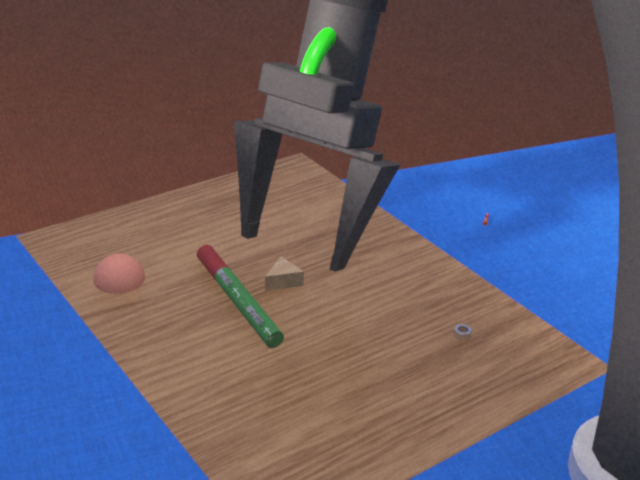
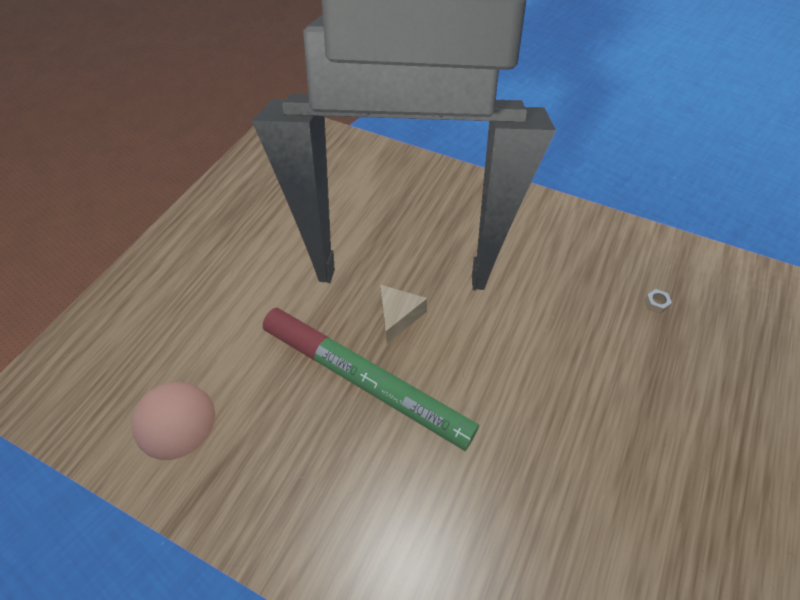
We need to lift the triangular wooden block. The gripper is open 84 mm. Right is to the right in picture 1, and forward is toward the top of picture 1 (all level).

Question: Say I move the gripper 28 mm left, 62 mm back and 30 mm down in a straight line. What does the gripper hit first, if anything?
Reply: The marker
